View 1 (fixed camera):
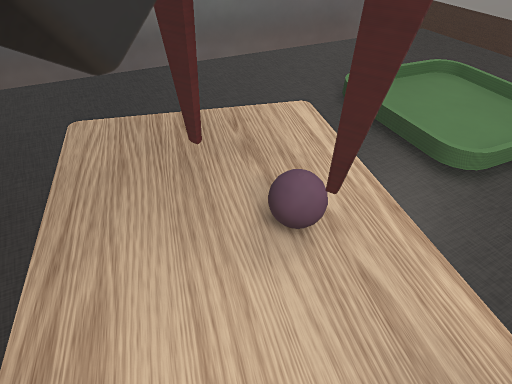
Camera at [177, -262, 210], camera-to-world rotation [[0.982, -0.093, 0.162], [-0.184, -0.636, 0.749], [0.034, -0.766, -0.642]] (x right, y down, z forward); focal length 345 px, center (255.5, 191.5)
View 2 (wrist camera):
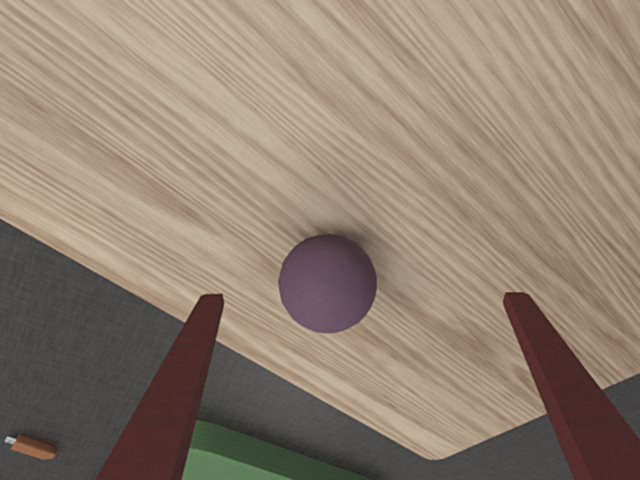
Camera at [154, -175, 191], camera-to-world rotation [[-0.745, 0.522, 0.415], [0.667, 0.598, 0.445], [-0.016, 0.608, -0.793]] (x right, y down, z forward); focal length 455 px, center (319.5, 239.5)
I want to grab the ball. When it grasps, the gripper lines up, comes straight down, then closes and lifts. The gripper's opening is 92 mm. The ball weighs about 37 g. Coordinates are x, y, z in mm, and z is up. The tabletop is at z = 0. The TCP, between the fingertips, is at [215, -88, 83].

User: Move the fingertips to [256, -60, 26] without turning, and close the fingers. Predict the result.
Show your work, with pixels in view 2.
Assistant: Open fingertips: [232, 283] and [418, 282]
Their height above the table: 26 mm
Way in: clear.
The fingers overlap it by 23 mm from their tips.
Width at the pads: 48 mm
Once gripped, the pads press on it about 10° from head-on.
Weight: about 37 g
Center of mass: [327, 283], 2 mm horizontally from the middle of where it's gripped
The pads can hold that.
Answer: It's held firmly, and lifts cleanly.

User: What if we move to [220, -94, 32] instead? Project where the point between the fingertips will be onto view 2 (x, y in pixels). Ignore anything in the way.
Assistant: [337, 207]

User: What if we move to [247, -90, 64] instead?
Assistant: [292, 296]

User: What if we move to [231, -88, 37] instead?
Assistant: [326, 237]

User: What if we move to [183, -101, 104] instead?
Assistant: [437, 266]
